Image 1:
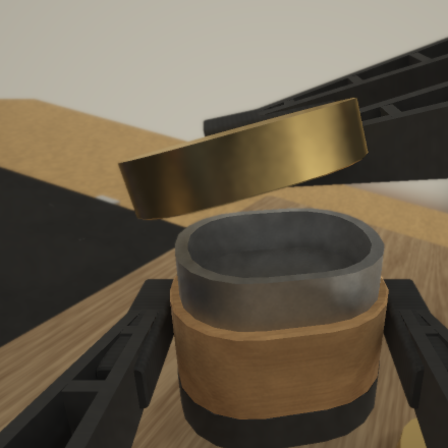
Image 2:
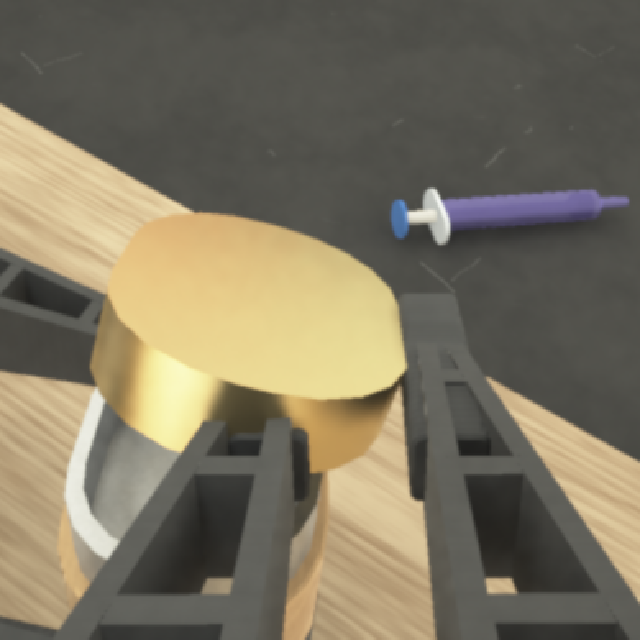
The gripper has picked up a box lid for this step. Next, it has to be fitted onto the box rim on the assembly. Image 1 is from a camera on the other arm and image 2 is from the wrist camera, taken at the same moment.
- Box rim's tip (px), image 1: [279, 239]
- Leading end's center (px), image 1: [251, 181]
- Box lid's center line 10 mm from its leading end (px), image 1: [240, 141]
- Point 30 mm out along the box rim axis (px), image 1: [280, 117]
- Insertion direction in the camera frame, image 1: [-0.01, 0.90, 0.44]
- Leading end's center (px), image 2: [247, 355]
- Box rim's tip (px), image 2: [203, 434]
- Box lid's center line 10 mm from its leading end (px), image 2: [263, 304]
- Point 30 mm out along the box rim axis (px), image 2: [203, 300]
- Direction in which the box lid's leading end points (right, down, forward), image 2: [-0.32, 0.88, 0.34]
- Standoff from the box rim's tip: 13.4 mm
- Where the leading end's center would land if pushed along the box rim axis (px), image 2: [244, 410]
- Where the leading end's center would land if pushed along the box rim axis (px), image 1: [252, 230]
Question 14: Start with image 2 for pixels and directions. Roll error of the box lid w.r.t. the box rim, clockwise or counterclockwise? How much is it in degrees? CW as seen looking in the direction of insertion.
Clockwise, 2.3°
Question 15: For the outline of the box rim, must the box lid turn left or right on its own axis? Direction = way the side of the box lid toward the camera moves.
Right
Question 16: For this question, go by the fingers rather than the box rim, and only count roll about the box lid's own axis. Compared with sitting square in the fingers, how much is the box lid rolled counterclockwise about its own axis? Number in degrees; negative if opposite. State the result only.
3.5
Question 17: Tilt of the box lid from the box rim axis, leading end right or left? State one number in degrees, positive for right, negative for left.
-13.2
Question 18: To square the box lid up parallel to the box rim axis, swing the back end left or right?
Left
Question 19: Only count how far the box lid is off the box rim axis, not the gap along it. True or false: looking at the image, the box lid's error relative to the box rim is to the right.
True
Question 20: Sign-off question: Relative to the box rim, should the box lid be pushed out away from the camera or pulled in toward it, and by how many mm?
In toward the camera, 5.2 mm
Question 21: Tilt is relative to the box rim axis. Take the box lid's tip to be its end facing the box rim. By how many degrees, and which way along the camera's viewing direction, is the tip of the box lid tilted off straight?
12.2° toward the camera
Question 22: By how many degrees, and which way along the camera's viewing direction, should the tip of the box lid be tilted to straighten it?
12.2° away from the camera
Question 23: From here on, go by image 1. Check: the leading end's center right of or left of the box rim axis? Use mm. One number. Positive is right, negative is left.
-6.8
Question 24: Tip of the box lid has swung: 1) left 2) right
2
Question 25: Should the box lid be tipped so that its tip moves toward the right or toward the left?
Its tip should move toward the left.
